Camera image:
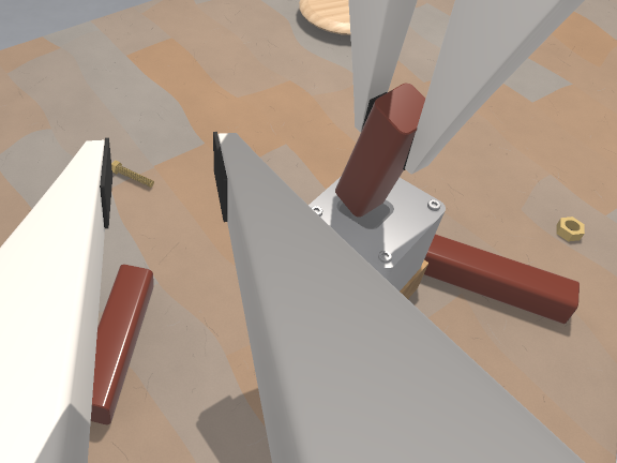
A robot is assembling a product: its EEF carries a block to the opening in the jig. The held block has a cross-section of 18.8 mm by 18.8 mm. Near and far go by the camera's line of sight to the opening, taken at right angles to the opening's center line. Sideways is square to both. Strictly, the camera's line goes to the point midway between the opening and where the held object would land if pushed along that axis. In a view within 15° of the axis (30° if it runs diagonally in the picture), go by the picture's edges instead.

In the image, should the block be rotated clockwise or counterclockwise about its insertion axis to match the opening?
counterclockwise
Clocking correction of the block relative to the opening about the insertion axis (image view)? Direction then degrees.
CCW 13.3 deg
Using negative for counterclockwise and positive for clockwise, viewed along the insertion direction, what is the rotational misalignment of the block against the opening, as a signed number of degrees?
+13.3°
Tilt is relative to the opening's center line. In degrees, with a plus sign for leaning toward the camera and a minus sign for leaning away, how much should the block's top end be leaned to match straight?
-16.0°
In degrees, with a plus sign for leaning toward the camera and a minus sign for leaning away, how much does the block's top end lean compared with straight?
+16.0°
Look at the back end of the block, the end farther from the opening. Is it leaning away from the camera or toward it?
Toward it
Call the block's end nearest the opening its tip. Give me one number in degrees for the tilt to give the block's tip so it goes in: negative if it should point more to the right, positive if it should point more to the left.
-5.7°
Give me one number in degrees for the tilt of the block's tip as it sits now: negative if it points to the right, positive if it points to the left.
+5.7°
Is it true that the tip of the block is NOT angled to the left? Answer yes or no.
no
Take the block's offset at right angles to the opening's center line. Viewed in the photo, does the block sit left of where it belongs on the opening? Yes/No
Yes
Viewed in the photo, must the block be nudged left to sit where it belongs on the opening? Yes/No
No
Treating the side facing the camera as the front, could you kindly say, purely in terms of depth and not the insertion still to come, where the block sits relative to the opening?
Behind it
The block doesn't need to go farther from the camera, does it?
No, it doesn't.
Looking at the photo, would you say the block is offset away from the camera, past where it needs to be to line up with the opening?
Yes
